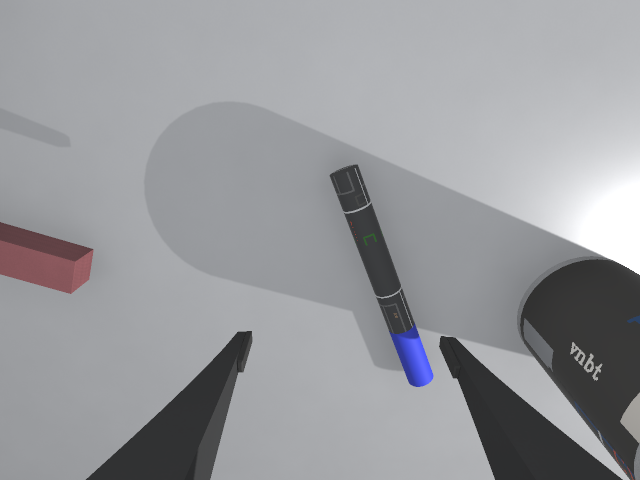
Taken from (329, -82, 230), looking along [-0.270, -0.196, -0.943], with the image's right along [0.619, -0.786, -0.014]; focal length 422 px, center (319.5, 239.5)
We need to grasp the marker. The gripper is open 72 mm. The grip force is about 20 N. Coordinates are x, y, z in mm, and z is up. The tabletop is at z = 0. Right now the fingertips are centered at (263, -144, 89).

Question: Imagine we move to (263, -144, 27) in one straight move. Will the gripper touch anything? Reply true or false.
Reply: false

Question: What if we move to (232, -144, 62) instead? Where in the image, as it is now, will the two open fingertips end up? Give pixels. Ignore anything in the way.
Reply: (224, 347) and (378, 351)

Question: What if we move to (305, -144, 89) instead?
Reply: (320, 255) and (522, 261)

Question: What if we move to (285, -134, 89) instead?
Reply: (266, 281) and (462, 286)
